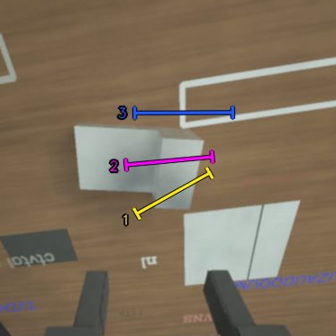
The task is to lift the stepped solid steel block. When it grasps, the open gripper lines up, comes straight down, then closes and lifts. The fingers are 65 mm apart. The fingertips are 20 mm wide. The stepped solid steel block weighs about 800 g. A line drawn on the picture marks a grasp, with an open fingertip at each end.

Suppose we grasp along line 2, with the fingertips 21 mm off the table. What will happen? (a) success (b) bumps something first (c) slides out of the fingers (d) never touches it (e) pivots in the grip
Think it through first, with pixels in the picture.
Open fingertips: (126, 164) and (212, 156)
Way in: clear.
The fingers overlap it by 25 mm from their tips.
Width at the pads: 27 mm
Once gripped, the pads press on it head-on.
Weight: about 800 g
Center of mass: (145, 163), 21 mm horizontally from the middle of where it's gripped
The pads can hold that.
Answer: a
